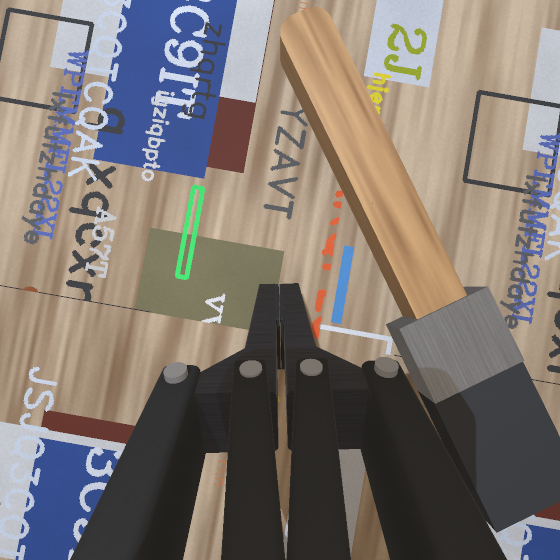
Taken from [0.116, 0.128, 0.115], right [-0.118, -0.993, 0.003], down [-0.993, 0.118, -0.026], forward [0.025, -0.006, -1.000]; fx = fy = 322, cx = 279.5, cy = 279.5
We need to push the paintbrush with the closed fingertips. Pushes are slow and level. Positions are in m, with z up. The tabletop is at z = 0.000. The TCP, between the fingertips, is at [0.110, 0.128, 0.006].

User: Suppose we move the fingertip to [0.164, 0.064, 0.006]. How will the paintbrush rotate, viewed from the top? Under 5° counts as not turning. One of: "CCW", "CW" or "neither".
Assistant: CW

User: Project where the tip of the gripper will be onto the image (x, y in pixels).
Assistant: [445, 128]
